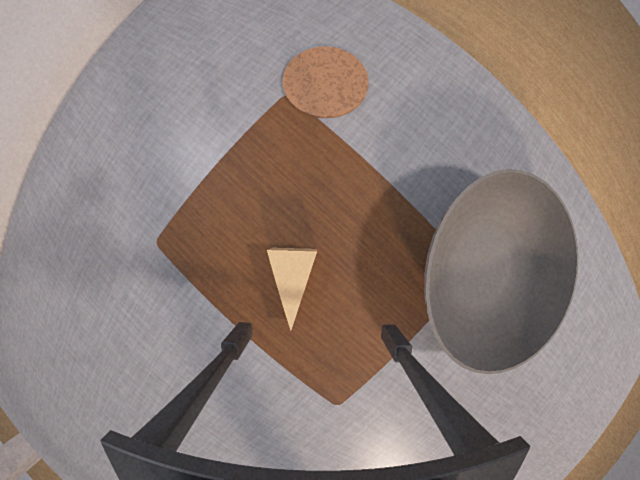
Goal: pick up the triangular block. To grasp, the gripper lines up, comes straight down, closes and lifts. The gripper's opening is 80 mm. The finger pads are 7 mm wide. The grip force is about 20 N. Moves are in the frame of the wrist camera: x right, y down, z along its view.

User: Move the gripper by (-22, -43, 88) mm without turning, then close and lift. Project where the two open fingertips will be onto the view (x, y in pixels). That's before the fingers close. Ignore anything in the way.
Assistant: (250, 254) and (337, 255)

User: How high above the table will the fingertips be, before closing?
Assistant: 12 mm

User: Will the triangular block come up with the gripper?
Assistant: Yes.
